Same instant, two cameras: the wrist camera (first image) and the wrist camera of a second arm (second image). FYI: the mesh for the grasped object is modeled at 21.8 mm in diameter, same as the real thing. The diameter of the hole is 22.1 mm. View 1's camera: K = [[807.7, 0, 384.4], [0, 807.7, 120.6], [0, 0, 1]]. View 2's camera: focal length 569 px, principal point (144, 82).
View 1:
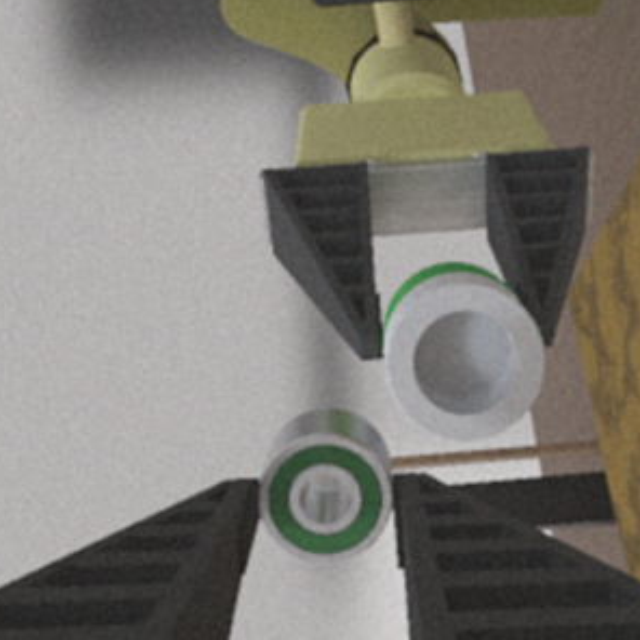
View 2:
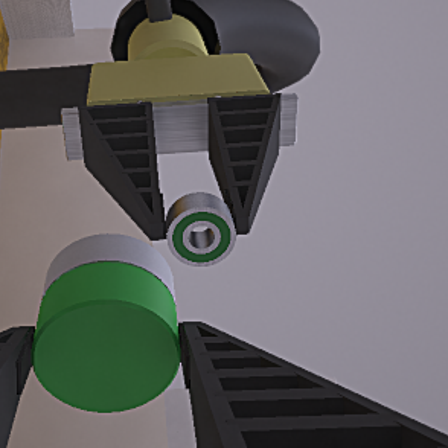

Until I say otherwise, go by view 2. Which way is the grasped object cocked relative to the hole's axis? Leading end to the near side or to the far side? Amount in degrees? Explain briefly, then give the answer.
Leading end at (201, 237)
10 mm back along its center line: (198, 220)
If it were straight, that would be at (198, 218)
The difference has a component of 1.5 px to the far side
At about 2.54 px/mm, that's 1.5 / 2.54 = 0.6 mm
Its tail end leans asin(0.6 / 10) = 3° that way, so its leading end points to the near side
So: near side, 3°

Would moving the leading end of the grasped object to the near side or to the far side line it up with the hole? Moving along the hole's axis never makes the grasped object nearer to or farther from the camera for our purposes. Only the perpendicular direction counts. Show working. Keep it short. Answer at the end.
View 2: leading end at (201, 237), hole at (109, 285)
View 1: leading end at (328, 469), hole at (465, 363)
Let g be the gap along the axis, d the offset away from view 2's camera, and s the offset to the right in view 2
s ≈ 27.3 mm
In view 2 it looks 15.1 mm out along the axis: 0.66 g - 0.75 d + 0.1 s = 15.1
In view 1 it looks 8.1 mm out along the axis: 0.33 g + 0.89 d - 0.33 s = 8.1
Solving: g = 28.6 mm, d = 8.6 mm
So: near side

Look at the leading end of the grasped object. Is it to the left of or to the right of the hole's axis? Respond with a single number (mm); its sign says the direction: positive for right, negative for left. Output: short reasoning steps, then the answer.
Leading end at (201, 237), hole at (109, 285)
Gap along the axis ≈ 28.8 mm
Pushed straight in, it lands at (214, 304)
Its miss has a component of 103.2 px right
Scale that way ≈ 3.78 px/mm
Offset = 103.2 / 3.78 = 27.3 mm
So: 27.3
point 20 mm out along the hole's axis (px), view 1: (478, 397)
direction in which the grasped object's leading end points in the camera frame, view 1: [-0.02, -0.08, 1.00]
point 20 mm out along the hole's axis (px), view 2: (111, 238)
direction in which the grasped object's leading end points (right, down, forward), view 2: [0.02, 0.31, -0.95]
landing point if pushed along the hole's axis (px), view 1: (334, 406)
